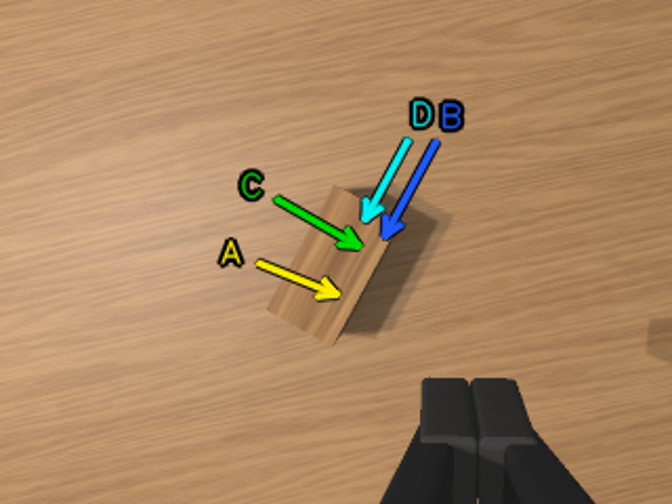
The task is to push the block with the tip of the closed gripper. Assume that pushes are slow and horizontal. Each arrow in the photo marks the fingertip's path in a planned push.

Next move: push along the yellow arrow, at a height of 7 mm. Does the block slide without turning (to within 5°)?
No

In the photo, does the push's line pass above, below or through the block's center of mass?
Below it

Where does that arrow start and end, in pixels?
From [259, 263] to [336, 294]
